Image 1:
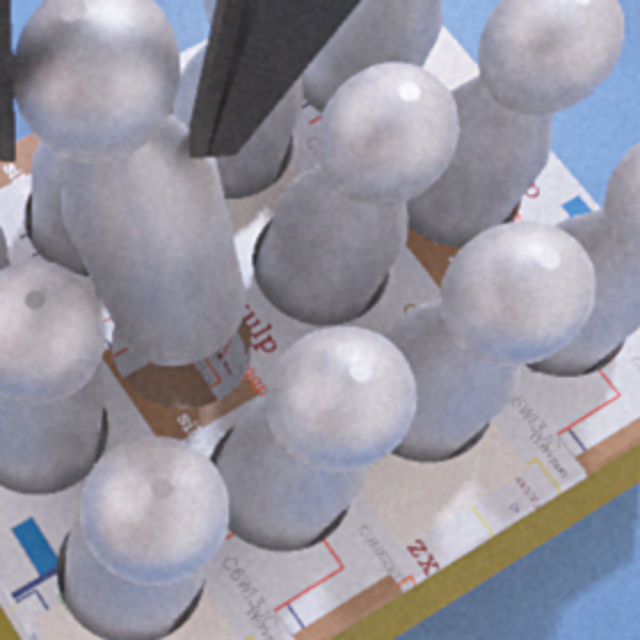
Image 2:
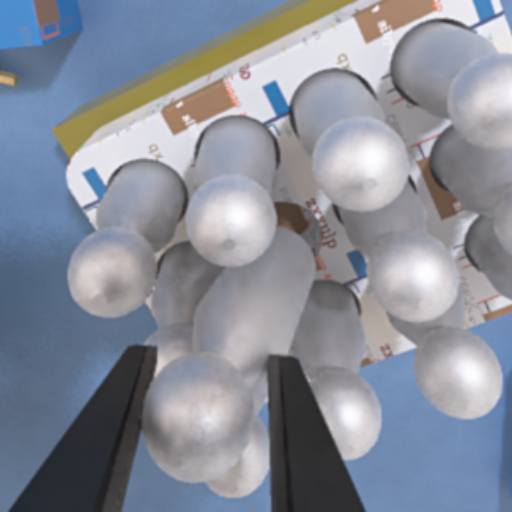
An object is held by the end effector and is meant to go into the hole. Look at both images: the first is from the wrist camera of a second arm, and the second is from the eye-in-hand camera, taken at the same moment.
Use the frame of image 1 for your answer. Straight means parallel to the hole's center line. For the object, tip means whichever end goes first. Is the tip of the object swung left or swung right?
It's swung right.
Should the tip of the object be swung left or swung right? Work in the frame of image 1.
It should be swung left.
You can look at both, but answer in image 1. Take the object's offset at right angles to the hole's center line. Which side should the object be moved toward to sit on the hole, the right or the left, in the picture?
right
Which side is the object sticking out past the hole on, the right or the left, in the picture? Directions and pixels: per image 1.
left
